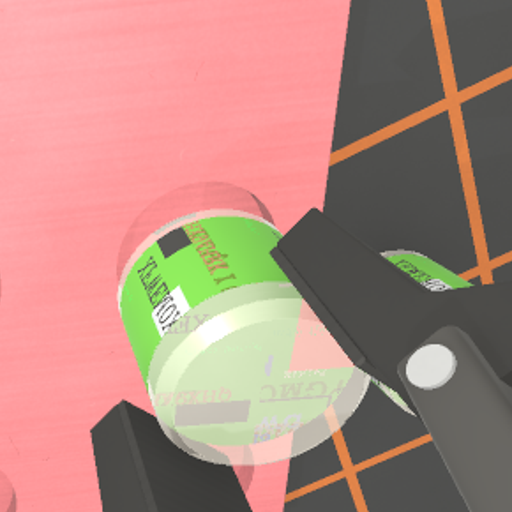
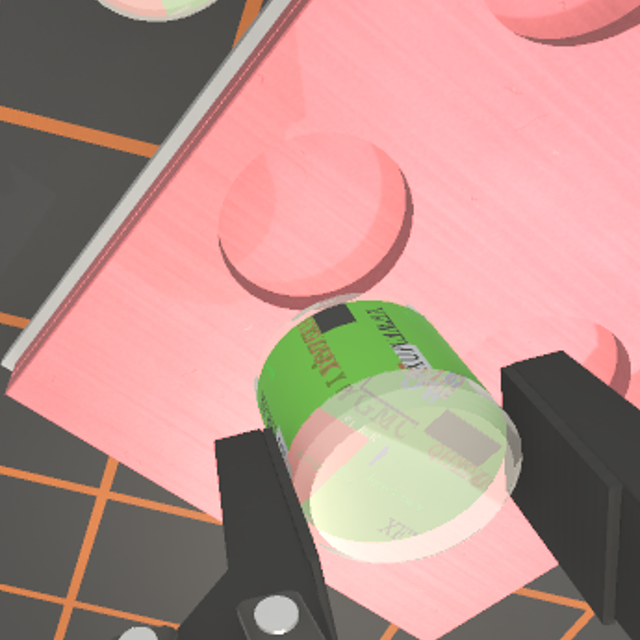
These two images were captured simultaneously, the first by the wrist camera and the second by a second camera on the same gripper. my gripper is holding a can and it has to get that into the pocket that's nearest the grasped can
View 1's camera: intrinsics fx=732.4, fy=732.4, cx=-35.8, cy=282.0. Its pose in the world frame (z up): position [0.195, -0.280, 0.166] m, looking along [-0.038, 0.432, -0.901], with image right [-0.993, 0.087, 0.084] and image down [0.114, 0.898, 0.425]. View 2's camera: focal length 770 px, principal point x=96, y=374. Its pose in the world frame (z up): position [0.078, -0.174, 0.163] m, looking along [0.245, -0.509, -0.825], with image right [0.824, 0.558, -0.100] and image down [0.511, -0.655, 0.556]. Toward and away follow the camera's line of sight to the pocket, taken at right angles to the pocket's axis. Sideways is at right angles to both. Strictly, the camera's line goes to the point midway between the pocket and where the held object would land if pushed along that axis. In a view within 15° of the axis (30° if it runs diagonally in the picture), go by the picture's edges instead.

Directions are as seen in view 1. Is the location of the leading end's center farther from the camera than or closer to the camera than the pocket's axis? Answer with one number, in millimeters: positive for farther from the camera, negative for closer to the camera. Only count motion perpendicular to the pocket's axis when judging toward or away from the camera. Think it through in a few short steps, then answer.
View 1: leading end at x=202, y=282, pocket at x=197, y=260
View 2: leading end at x=343, y=370, pocket at x=313, y=227
Let g be the gap along the axis, d the offset away from view 1's camera, and s the offset to the right in view 1
s ≈ -2.2 mm
In view 1 it looks 3.7 mm out along the axis: 0.53 g + 0.85 d + 0.01 s = 3.7
In view 2 it looks 25.3 mm out along the axis: 0.42 g - 0.85 d - 0.31 s = 25.3
Solving: g = 29.8 mm, d = -14.2 mm
Answer: -14.2
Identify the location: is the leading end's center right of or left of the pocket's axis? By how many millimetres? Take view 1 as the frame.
left, 2.2 mm
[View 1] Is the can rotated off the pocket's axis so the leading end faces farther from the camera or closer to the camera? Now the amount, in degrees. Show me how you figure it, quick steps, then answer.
If it were straight, the can would be seen about 34° from end-on
It's seen about 36° from end-on
Its back end leans 36 - 34 = 2° farther from the camera, so its leading end points closer to the camera
Answer: closer, 2°
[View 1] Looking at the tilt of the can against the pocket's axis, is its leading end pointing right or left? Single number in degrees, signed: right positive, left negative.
7
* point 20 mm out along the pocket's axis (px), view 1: x=233, y=299
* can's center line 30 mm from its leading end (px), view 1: x=261, y=387
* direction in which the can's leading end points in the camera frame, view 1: [-0.02, -0.52, 0.85]
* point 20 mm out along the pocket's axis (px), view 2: x=328, y=272
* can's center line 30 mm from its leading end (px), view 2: x=404, y=479
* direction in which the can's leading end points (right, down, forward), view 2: [-0.02, -0.52, 0.85]
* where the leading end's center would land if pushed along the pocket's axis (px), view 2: x=319, y=291
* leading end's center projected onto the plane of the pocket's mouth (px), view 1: x=151, y=225
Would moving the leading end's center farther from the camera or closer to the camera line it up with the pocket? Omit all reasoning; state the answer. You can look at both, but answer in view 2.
closer
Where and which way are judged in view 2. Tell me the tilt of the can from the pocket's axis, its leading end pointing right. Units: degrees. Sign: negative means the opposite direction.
-7
